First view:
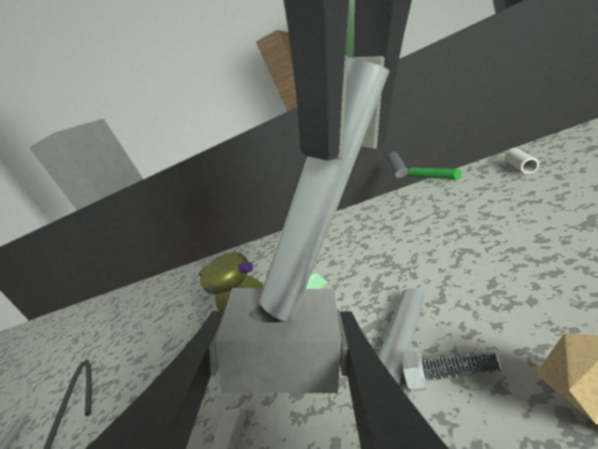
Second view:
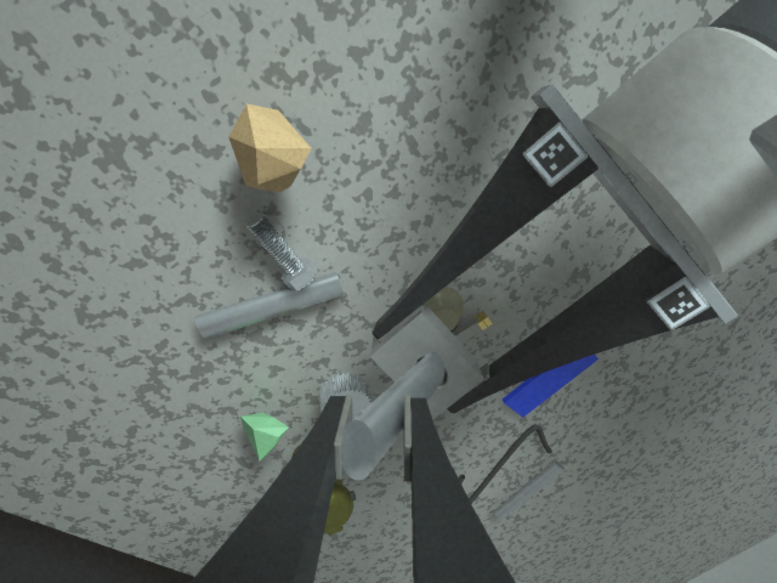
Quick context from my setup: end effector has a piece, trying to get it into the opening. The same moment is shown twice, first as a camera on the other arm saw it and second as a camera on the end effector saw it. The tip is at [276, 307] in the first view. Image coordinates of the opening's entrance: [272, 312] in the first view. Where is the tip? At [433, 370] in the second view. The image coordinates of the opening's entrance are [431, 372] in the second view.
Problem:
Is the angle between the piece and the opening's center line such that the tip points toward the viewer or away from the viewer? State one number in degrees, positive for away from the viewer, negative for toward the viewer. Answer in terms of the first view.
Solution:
-4

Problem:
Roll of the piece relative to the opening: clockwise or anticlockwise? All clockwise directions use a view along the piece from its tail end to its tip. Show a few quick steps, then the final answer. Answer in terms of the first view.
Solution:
Across its tip, its midline runs from [262, 295] to [291, 320]
Matched to the opening, that would run from [255, 301] to [297, 314]
So it's rolled about 43° clockwise
Answer: Clockwise

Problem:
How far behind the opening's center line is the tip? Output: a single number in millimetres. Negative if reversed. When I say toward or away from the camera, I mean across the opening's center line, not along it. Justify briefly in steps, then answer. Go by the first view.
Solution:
The first view: tip at [276, 307], opening at [272, 312]
The second view: tip at [433, 370], opening at [431, 372]
Let g be the gap along the axis, d the offset away from the first view's camera, and s the offset to the right in the first view
s ≈ 1.6 mm
In the first view it looks 1.5 mm out along the axis: 0.79 g + 0.62 d = 1.5
In the second view it looks 0.7 mm across the axis (right is positive): -0.77 d - 0.64 s = 0.7
Solving: g = 3.7 mm, d = -2.2 mm
Answer: -2.2

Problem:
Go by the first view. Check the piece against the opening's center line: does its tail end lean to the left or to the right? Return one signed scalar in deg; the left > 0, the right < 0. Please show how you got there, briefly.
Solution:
Tip at [276, 307]
50 mm back along its center line: [319, 188]
If it were straight, that would be at [272, 185]
The difference has a component of 48.2 px to the right
At about 2.92 px/mm, that's 48.2 / 2.92 = 16.5 mm
Its tail end leans asin(16.5 / 50) = 19° that way, so its tip points to the left
Answer: -19
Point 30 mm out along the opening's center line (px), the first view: [270, 245]
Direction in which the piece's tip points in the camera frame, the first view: [-0.32, 0.90, 0.29]
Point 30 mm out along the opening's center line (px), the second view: [436, 403]
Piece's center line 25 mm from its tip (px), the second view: [419, 385]
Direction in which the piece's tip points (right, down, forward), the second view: [0.32, -0.08, 0.94]
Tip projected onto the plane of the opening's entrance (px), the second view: [432, 367]
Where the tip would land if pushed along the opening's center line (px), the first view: [276, 315]

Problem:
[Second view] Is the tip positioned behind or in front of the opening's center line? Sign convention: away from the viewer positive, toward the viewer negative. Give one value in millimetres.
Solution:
-2.6

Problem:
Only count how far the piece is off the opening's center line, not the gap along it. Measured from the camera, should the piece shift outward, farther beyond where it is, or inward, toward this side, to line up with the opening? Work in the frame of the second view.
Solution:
Outward

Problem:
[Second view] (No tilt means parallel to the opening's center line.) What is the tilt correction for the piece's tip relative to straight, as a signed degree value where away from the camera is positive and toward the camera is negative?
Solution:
-13°
